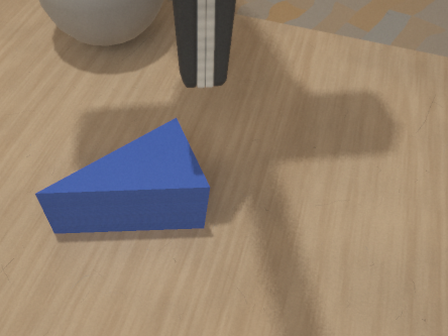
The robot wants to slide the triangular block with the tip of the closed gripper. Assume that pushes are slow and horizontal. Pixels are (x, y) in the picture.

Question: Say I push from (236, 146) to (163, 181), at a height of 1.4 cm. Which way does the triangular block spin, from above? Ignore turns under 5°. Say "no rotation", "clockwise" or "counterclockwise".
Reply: no rotation
